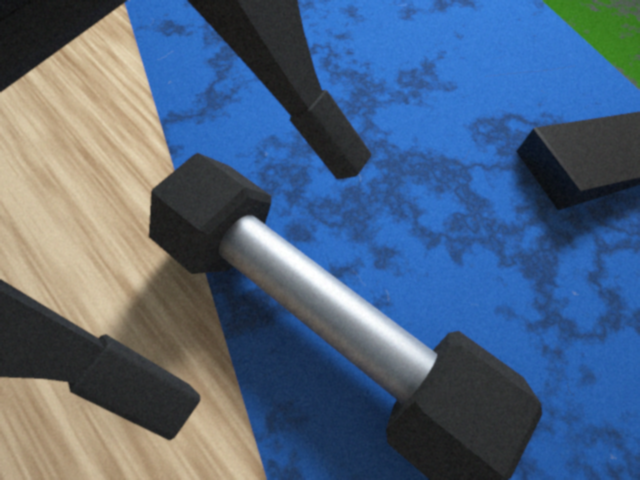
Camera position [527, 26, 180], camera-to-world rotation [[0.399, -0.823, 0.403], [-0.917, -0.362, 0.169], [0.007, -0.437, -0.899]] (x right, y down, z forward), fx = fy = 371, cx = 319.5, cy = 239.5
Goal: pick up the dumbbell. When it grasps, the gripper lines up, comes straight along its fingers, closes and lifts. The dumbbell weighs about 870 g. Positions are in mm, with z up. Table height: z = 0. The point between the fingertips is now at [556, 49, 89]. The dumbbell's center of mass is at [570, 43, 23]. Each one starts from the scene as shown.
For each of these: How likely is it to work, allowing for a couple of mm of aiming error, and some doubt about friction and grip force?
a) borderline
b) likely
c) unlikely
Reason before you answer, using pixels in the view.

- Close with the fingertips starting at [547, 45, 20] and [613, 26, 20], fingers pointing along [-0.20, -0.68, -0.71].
Open fingertips: [294, 350] and [387, 239]
Their height above the table: 20 mm
Way in: clear.
The fingers overlap it by 25 mm from their tips.
Width at the pads: 23 mm
Once gripped, the pads press on it head-on.
Weight: about 870 g
Center of mass: [321, 301]
The pads can hold that.
Answer: b

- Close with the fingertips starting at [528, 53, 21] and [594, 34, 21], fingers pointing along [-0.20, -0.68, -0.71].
Open fingertips: [255, 386] and [358, 265]
Their height above the table: 21 mm
Way in: clear.
The fingers overlap it by 24 mm from their tips.
Width at the pads: 23 mm
Once gripped, the pads press on it head-on.
Weight: about 870 g
Center of mass: [321, 301]
The pads can hold that.
Answer: b

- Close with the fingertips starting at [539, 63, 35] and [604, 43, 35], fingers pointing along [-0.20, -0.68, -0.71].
Open fingertips: [240, 346] and [350, 225]
Their height above the table: 35 mm
Way in: clear.
The fingers overlap it by 2 mm from their tips.
They meet a corner or a slope.
That's too steep for friction to hold.
Answer: c

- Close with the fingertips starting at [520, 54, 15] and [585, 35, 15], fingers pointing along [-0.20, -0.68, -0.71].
Open fingertips: [246, 408] and [349, 285]
Their height above the table: 15 mm
Way in: clear.
The fingers overlap it by 31 mm from their tips.
Width at the pads: 23 mm
Once gripped, the pads press on it head-on.
Weight: about 870 g
Center of mass: [321, 301]
The pads can hold that.
Answer: b
